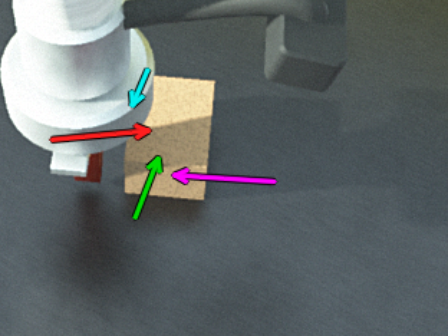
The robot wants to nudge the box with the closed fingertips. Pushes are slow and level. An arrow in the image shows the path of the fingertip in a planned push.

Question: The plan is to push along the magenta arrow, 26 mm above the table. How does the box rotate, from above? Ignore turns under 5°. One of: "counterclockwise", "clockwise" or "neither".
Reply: clockwise
